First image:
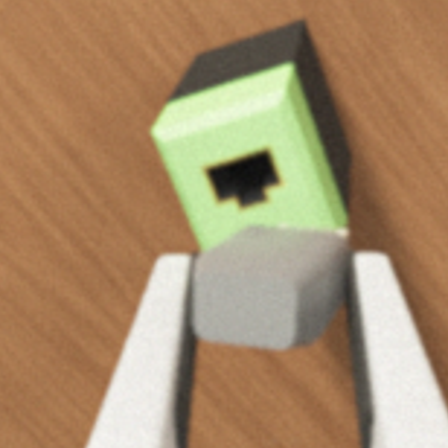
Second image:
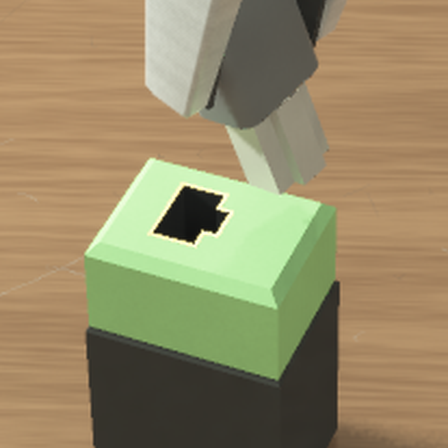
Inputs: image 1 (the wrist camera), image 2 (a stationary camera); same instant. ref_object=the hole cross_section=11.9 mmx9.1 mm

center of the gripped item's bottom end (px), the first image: (312, 246)
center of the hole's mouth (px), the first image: (243, 176)
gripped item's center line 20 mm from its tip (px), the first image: (284, 272)
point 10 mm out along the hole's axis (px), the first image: (235, 199)
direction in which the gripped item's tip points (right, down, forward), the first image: [0.24, -0.18, 0.95]
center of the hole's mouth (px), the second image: (188, 214)
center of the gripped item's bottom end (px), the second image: (290, 167)
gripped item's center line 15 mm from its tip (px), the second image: (260, 90)
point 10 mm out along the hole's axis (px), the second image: (187, 164)
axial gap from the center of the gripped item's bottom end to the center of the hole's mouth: 7 mm
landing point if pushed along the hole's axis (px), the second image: (290, 201)
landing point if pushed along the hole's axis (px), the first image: (314, 229)

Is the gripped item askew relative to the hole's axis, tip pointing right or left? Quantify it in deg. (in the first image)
12° right

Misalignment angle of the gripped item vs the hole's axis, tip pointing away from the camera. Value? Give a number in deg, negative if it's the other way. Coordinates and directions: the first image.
13

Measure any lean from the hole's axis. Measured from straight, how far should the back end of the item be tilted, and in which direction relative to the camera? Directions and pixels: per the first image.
13°, away from the camera

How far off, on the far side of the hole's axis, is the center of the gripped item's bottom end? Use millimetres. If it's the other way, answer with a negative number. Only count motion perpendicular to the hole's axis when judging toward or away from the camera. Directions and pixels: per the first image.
7

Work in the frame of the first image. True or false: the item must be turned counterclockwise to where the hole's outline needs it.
True

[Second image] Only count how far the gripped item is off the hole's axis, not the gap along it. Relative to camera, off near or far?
Far
